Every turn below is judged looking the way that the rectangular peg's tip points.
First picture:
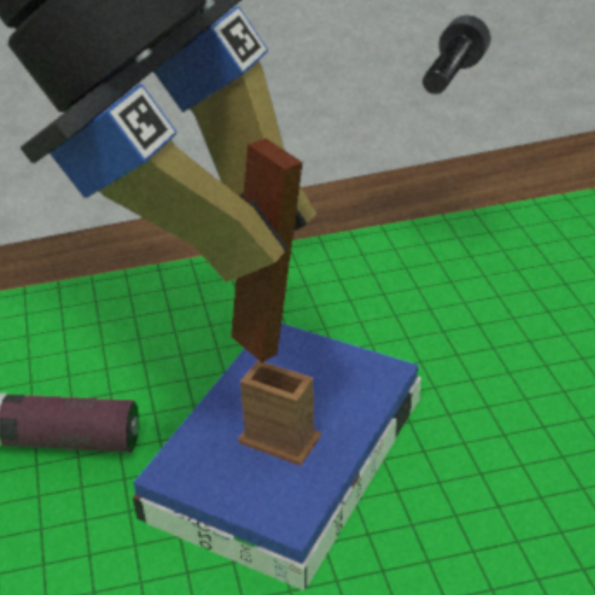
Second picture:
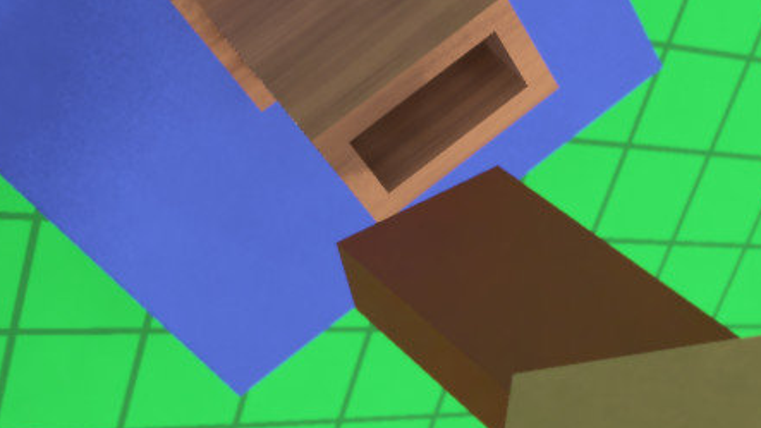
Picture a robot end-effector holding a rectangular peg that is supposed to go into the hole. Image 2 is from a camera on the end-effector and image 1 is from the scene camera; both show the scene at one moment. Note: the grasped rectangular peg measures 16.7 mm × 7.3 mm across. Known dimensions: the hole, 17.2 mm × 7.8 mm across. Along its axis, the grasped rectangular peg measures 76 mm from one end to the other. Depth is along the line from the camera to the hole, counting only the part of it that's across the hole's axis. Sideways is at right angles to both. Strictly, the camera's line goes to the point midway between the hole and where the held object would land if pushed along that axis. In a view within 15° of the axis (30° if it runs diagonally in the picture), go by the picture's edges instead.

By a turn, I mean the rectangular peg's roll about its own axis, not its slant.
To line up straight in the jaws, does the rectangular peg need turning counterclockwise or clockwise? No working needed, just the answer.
Counterclockwise

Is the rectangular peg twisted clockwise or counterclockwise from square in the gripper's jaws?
Clockwise

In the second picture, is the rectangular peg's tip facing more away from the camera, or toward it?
Away
